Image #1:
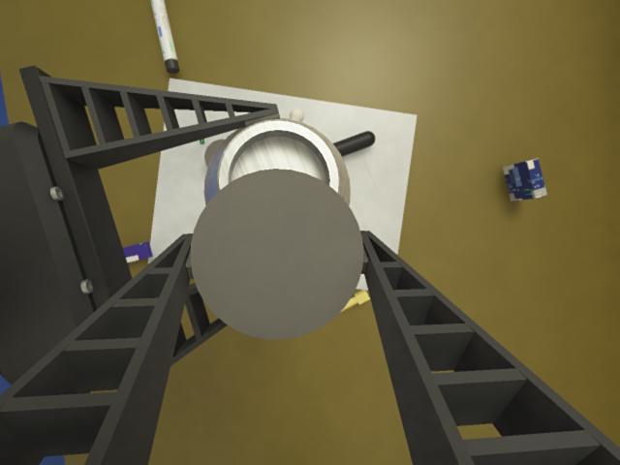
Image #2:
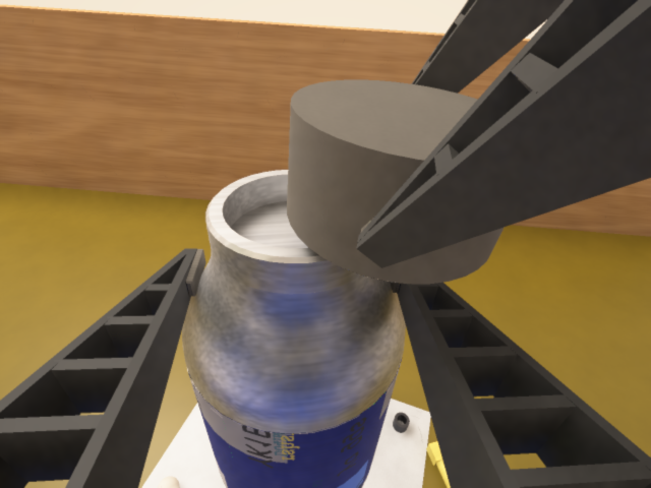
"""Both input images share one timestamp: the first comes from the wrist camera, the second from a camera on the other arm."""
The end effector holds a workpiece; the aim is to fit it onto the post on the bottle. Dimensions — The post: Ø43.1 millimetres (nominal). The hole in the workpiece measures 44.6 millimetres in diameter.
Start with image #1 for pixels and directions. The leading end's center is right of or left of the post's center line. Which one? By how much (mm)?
Left, 0.4 mm
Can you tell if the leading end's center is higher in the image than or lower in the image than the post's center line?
Lower
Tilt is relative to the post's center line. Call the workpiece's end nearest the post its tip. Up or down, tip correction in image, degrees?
Down 3°
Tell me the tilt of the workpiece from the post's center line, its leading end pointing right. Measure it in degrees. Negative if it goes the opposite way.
0
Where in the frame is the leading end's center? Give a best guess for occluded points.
(278, 245)
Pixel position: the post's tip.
(279, 181)
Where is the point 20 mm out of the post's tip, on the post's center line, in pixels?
(280, 172)
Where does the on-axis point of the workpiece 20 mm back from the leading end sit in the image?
(278, 254)
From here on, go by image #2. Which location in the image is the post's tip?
(296, 205)
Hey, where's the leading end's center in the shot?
(388, 214)
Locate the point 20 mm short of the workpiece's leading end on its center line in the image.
(408, 130)
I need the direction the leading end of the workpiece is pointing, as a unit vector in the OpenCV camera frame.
[-0.10, 0.79, 0.60]
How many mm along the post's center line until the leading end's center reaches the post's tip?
1.4 mm
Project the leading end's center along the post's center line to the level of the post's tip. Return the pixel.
(387, 219)
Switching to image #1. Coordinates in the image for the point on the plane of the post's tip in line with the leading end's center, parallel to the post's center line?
(278, 245)
